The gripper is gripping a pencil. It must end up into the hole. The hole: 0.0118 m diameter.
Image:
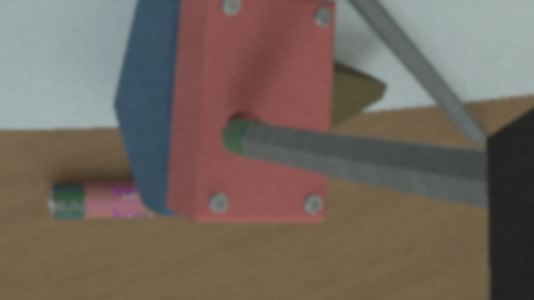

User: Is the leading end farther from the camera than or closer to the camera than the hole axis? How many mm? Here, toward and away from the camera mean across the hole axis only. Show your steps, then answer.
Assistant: Leading end at (237, 136), hole at (245, 131)
Gap along the axis ≈ 9.4 mm
Pushed straight in, it lands at (224, 134)
Its miss has a component of 20.5 px closer to the camera
Scale that way ≈ 3.48 px/mm
Offset = 20.5 / 3.48 = 5.9 mm
Answer: closer, 5.9 mm
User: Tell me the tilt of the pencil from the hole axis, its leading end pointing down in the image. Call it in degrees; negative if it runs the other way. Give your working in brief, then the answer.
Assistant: Leading end at (237, 136)
50 mm back along its center line: (328, 153)
If it were straight, that would be at (331, 148)
The difference has a component of 5.2 px down in the image
At about 4.98 px/mm, that's 5.2 / 4.98 = 1.0 mm
Its rear end leans asin(1.0 / 50) = 1° that way, so its leading end points up in the image
Answer: -1
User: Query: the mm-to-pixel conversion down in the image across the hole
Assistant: 3.7
